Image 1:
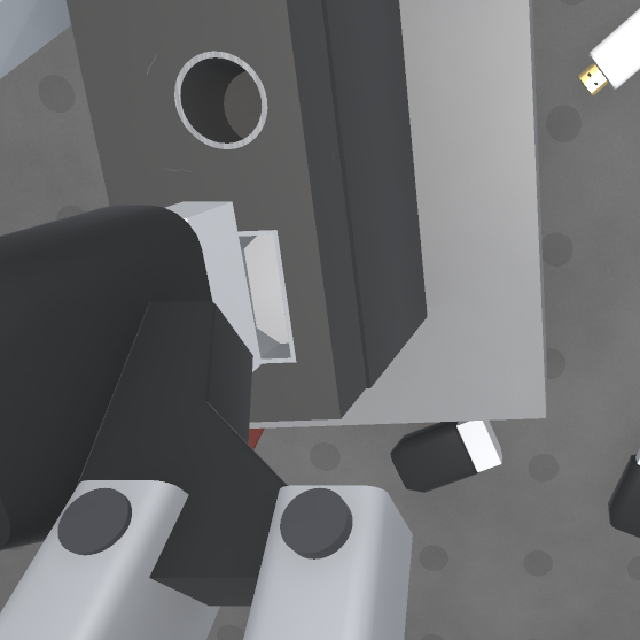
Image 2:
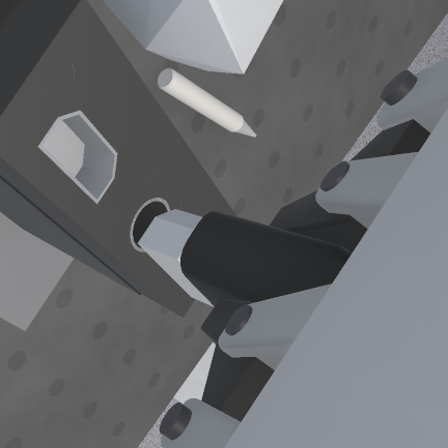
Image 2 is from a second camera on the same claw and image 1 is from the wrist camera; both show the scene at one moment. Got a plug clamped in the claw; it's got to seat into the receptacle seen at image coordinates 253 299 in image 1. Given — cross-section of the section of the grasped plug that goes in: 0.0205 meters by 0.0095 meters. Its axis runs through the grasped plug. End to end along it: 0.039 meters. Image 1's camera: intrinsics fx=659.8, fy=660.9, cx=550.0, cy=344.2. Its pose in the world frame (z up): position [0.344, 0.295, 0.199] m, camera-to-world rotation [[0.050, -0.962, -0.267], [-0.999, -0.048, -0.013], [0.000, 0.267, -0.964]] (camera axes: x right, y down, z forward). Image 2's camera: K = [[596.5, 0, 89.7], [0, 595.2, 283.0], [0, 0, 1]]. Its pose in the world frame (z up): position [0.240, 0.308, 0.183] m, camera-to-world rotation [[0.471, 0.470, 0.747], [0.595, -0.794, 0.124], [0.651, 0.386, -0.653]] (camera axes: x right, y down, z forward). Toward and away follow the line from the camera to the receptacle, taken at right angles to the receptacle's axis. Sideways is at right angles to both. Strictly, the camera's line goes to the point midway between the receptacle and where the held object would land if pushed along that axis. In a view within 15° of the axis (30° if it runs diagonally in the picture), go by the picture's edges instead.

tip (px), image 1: (210, 285)
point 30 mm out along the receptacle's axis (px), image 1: (147, 348)
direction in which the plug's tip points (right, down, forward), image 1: [0.03, -0.38, 0.93]
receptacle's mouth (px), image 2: (84, 154)
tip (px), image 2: (179, 250)
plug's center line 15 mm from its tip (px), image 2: (243, 274)
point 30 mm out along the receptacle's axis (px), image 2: (194, 196)
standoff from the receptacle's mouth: 28 mm
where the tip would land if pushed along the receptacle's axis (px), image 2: (80, 204)
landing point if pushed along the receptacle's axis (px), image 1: (296, 254)
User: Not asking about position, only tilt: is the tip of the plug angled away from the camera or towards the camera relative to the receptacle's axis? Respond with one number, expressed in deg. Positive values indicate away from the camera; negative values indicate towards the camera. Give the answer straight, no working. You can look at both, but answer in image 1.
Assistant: -4
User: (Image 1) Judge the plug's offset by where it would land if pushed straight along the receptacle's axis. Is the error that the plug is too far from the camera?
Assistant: No
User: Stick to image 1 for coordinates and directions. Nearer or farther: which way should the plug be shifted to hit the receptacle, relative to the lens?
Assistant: Farther
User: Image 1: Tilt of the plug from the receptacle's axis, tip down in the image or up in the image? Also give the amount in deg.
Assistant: 5° up
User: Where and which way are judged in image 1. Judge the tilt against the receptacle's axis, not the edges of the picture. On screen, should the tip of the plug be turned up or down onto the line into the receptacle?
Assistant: down
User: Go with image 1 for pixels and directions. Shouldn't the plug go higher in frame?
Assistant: No
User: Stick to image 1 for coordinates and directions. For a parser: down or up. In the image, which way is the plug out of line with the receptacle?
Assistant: up
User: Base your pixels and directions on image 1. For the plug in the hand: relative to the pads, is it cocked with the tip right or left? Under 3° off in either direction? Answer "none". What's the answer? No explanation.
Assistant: none
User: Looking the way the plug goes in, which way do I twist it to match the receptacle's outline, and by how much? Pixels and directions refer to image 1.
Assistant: Counterclockwise, 2°
